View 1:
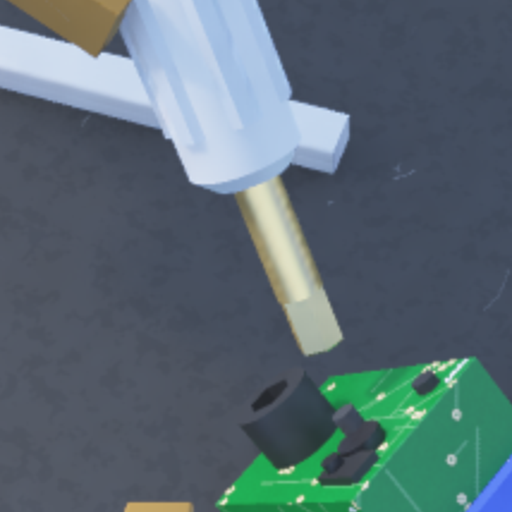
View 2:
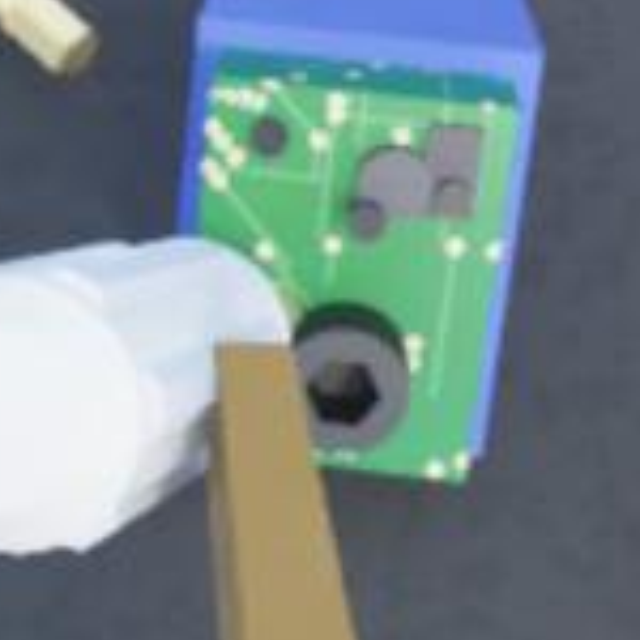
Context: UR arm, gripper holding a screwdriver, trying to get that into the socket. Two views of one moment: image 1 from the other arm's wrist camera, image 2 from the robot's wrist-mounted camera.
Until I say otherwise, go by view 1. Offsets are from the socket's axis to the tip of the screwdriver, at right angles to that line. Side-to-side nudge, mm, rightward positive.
-12 mm

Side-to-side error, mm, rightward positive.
12 mm

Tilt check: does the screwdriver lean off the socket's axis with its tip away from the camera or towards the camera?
away

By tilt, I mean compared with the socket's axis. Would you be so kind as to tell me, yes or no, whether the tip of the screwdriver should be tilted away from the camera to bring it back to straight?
No

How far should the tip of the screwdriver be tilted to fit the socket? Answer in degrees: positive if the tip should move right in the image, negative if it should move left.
+15.1°

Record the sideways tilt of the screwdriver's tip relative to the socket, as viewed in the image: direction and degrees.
Left, 15.1°

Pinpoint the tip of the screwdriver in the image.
(322, 345)

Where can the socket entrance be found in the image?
(269, 395)

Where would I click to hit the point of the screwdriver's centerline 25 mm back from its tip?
(266, 207)

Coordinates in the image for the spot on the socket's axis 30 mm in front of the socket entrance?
(154, 255)

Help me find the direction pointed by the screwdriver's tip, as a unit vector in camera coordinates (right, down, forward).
[0.33, 0.83, 0.45]

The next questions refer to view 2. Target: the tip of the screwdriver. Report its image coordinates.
(266, 312)

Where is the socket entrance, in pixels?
(342, 393)

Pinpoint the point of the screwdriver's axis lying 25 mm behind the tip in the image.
(209, 335)

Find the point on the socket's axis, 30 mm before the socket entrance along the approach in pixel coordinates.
(338, 506)

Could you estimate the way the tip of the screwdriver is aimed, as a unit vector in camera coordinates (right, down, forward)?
[0.30, -0.09, 0.95]

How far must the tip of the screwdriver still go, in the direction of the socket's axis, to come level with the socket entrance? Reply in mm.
2 mm

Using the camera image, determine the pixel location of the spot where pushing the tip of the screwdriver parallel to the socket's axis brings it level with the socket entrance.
(267, 306)

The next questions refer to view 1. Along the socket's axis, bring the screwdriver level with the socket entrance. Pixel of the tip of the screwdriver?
(330, 355)
